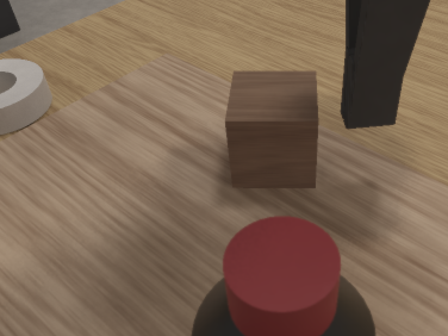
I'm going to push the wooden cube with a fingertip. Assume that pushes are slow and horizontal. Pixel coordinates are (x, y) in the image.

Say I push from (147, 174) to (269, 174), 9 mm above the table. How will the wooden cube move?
It slides, and turns counterclockwise by about 40° (seen from above).

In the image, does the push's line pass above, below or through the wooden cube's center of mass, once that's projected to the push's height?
Below it

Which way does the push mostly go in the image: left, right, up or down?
right
